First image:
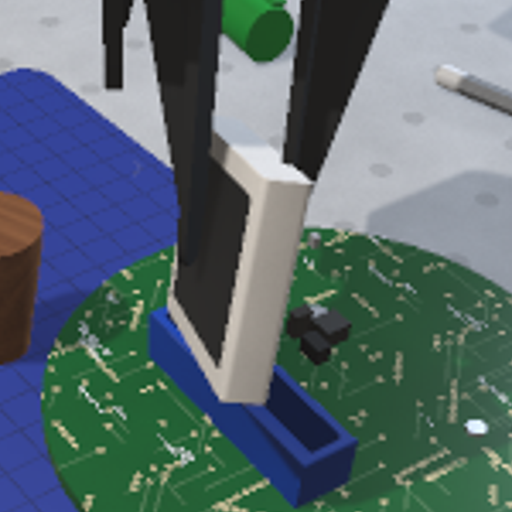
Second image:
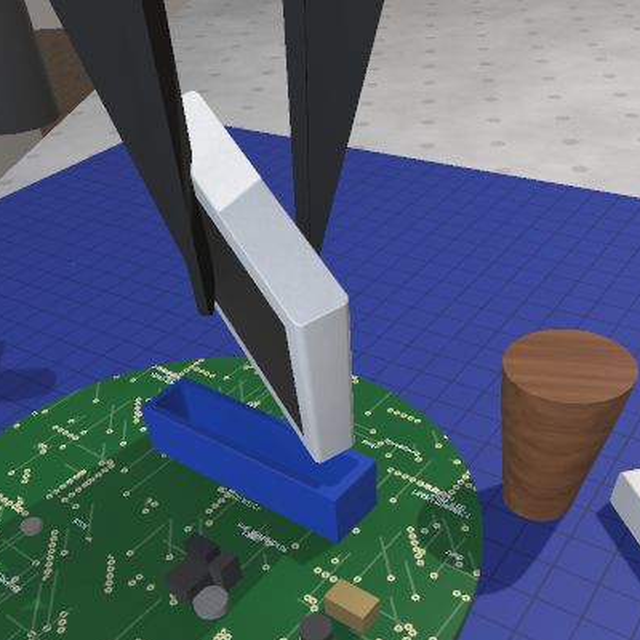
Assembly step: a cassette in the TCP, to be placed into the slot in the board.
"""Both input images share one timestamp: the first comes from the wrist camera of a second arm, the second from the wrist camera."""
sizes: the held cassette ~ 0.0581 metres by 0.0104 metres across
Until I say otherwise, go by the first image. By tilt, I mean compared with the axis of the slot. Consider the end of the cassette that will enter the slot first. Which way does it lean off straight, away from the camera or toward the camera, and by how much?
Toward the camera, 21°
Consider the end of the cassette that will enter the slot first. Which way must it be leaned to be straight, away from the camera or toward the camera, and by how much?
Away from the camera, 21°
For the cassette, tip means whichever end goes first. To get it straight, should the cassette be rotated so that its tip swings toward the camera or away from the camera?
Away from the camera
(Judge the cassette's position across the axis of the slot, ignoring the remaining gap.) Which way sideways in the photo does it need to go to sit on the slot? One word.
right
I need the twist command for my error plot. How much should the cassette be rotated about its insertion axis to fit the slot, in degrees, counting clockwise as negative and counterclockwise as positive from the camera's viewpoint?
24°
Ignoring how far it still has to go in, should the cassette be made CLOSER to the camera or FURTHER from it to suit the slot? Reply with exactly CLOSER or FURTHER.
FURTHER
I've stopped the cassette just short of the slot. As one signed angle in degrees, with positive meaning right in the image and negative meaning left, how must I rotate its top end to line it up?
-4°
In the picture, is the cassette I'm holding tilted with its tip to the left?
Yes
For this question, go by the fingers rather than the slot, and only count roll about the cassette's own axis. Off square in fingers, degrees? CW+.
-30°
